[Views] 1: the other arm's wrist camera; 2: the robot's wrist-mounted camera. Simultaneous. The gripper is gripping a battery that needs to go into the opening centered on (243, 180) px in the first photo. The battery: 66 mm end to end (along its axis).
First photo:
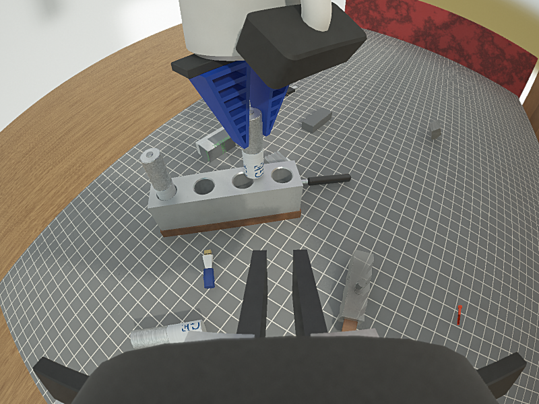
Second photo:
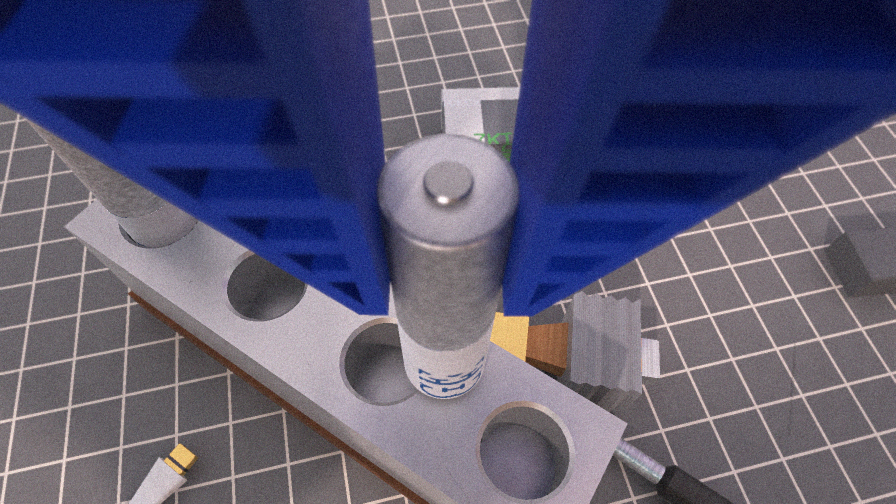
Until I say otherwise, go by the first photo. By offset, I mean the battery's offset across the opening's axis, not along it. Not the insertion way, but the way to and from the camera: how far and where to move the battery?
7 mm closer to the camera

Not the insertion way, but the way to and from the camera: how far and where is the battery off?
7 mm too far from the camera

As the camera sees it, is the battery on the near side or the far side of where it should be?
the far side

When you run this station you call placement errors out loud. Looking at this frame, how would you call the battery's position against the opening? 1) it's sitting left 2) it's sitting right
2

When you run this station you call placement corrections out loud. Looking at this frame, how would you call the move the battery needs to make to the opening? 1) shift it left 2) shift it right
1
